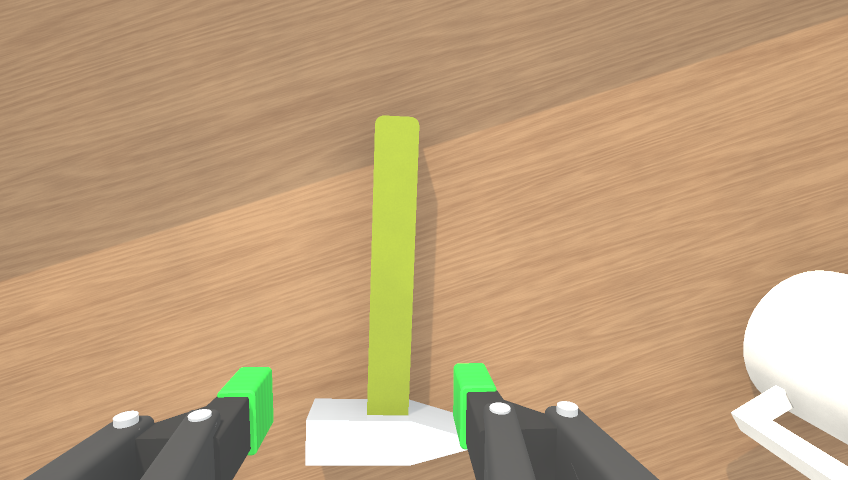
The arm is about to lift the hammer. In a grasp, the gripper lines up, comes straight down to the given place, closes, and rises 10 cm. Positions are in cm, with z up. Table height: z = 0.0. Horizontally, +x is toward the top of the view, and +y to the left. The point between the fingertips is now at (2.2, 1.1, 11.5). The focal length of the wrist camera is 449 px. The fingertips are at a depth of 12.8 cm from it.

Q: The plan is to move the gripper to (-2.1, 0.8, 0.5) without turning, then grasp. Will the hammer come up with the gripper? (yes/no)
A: yes

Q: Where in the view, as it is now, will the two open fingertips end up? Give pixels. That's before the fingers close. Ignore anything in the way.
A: (339, 379) and (434, 377)
